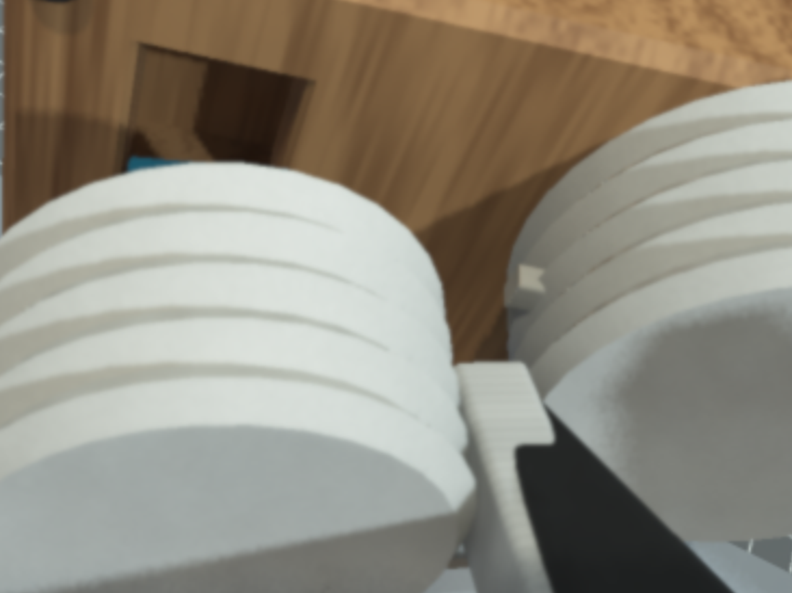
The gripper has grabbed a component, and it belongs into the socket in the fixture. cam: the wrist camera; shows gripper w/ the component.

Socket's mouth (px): [203, 151]
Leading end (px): [195, 236]
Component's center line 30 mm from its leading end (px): [200, 484]
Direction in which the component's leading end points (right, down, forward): [-0.03, -0.82, 0.57]
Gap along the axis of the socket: 10.3 mm
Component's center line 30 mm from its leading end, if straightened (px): [149, 480]
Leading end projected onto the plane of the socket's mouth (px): [209, 166]
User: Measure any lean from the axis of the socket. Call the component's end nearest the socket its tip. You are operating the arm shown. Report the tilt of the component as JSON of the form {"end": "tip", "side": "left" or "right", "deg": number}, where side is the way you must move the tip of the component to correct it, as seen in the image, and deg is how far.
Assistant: {"end": "tip", "side": "right", "deg": 9}
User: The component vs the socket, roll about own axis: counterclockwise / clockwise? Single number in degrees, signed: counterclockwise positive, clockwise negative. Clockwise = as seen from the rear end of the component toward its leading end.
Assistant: 1
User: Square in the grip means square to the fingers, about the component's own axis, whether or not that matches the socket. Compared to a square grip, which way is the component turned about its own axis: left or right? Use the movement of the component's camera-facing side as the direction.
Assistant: Right
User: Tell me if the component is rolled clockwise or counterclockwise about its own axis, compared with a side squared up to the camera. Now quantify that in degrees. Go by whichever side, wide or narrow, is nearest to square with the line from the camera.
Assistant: Clockwise, 8°
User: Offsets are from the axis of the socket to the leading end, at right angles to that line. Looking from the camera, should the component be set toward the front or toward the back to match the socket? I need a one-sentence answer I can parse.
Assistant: It should be set toward the front.
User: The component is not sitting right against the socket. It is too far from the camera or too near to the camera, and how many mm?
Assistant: Too far from the camera, by 2.4 mm.
